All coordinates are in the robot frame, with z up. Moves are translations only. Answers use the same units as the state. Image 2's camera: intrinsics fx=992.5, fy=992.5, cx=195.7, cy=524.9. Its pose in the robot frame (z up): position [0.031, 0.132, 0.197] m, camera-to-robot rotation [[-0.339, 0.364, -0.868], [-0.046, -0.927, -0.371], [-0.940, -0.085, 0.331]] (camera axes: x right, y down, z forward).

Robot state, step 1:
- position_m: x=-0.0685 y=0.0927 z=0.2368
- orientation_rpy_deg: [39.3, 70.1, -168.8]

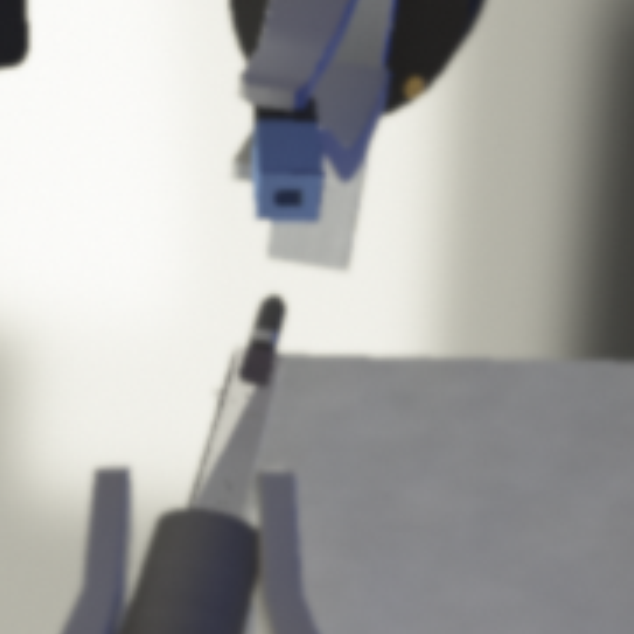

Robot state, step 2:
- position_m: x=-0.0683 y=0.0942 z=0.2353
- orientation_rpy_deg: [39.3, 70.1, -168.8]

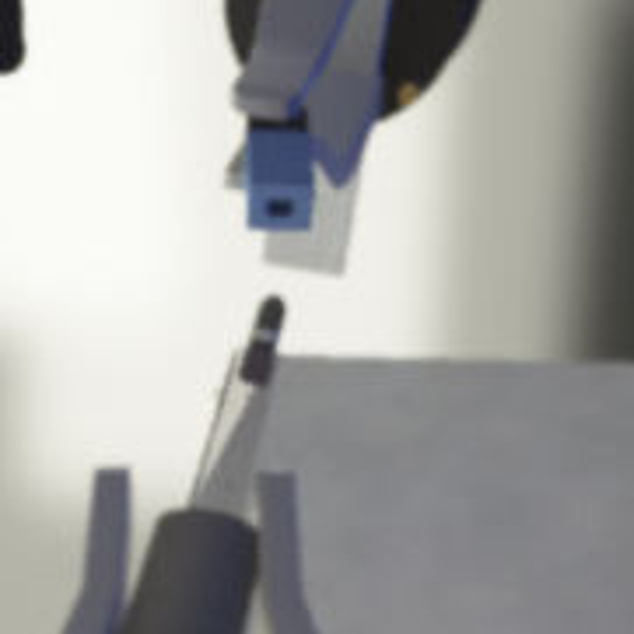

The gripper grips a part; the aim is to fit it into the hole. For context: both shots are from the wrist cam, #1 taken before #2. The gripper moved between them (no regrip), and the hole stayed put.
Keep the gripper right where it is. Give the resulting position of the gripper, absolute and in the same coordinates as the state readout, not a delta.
x=-0.0683 y=0.0942 z=0.2353

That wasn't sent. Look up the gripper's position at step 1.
x=-0.0685 y=0.0927 z=0.2368

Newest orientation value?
[39.3, 70.1, -168.8]

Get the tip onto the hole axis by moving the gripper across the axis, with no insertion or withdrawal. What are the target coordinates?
x=-0.0700 y=0.0918 z=0.2342
